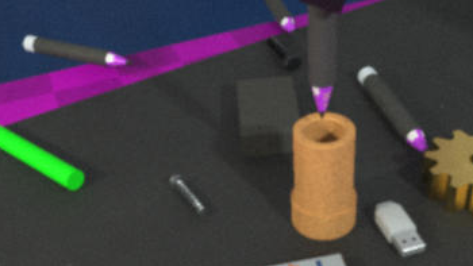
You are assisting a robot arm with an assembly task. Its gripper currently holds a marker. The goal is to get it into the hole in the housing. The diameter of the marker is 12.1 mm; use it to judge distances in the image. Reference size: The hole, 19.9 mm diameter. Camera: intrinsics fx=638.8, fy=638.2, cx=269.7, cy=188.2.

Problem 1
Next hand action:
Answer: It's lined up and straight, so guide it straight in.

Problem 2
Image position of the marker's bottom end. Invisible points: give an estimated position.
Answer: (322, 118)

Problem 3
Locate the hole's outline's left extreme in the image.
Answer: (303, 129)

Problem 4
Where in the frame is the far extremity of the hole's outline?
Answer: (324, 117)

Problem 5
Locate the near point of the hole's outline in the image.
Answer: (324, 141)

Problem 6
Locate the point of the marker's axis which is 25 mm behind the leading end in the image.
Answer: (322, 71)

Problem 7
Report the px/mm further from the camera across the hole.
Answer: 1.2

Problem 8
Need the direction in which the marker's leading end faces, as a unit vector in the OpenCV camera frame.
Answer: [0.05, 0.76, 0.64]

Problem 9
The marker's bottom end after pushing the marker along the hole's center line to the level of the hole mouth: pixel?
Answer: (322, 129)

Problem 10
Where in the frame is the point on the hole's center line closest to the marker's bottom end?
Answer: (324, 118)
